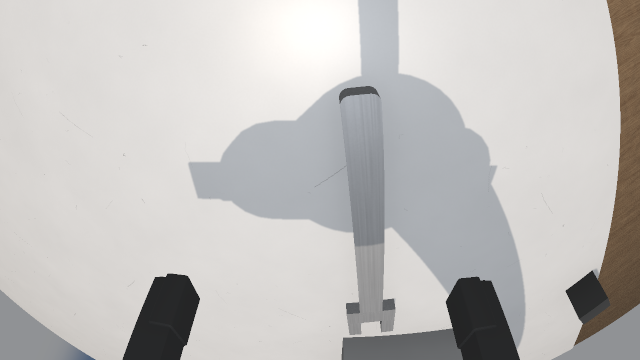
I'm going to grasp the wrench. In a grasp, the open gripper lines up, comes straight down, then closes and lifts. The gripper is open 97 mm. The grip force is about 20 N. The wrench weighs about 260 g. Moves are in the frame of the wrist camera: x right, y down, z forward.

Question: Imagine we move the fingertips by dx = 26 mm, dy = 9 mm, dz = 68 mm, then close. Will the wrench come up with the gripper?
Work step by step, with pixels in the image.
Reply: Open fingertips: (284, 265) and (443, 262)
Their height above the table: 7 mm
Way in: clear.
The fingers overlap it by 3 mm from their tips.
Width at the pads: 17 mm
Once gripped, the pads press on it about 5° from head-on.
Weight: about 260 g
Center of mass: (369, 264), 2 mm horizontally from the middle of where it's gripped
The pads can hold that.
Answer: Yes

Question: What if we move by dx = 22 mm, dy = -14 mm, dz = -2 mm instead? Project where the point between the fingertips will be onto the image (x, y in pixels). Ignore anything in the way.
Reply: (386, 259)

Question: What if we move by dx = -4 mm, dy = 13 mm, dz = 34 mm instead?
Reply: (314, 294)
